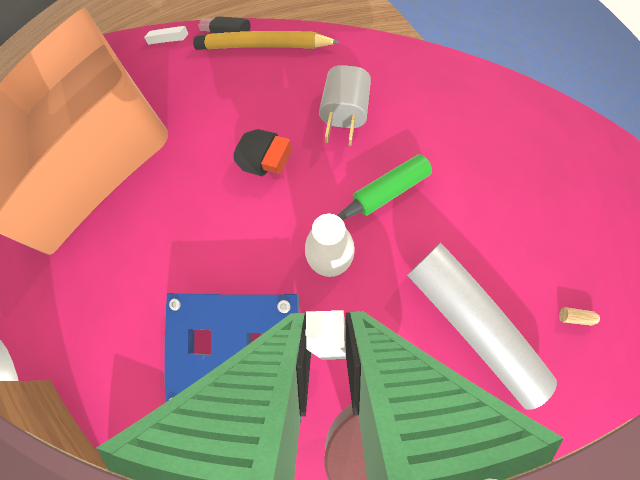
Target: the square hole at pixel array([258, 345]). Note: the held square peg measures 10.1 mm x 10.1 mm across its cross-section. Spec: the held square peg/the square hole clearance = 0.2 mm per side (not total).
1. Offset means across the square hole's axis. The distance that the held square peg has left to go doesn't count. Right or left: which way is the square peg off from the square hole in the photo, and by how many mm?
Right, 32 mm

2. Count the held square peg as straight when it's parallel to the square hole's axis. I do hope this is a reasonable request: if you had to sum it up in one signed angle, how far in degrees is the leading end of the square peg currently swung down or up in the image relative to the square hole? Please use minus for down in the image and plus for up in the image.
-8°

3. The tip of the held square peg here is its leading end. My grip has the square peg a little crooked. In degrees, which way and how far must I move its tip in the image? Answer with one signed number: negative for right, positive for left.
3°

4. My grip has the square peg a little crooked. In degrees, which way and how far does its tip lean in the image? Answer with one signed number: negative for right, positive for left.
-3°

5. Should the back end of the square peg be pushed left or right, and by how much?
Right, 3°
